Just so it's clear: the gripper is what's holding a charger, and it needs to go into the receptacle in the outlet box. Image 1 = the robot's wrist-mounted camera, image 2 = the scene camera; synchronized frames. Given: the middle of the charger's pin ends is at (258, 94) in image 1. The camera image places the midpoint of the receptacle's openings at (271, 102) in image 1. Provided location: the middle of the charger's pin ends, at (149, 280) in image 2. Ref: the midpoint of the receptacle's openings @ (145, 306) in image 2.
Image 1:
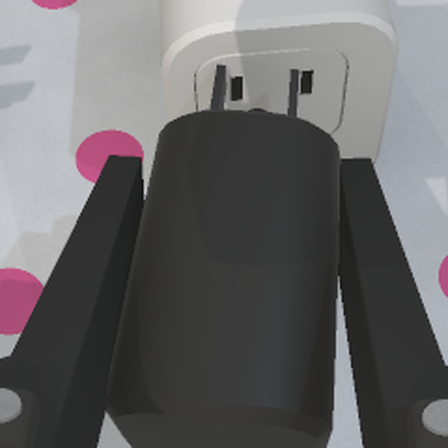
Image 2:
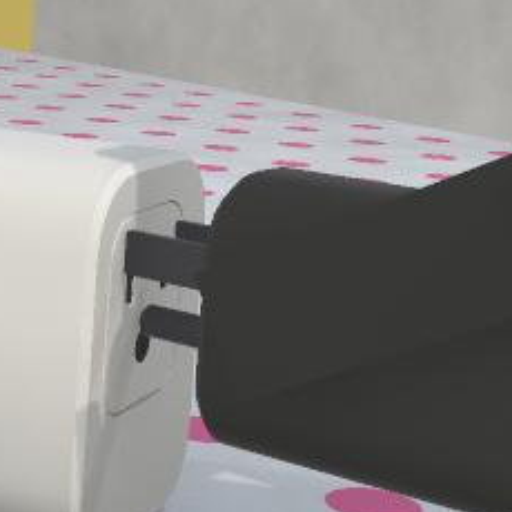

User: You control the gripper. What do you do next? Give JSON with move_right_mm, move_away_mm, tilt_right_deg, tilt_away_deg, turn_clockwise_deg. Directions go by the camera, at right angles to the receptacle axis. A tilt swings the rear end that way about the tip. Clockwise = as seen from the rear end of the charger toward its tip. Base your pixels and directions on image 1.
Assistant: {"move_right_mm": 2.2, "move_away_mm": 4.9, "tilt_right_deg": 11, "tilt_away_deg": 1, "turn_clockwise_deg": 0}
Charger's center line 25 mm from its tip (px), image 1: (245, 213)
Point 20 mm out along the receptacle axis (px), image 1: (285, 192)
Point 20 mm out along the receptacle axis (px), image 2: (273, 328)
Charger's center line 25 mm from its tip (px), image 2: (299, 313)
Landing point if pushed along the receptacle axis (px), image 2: (140, 278)
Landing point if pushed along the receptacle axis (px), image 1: (257, 88)
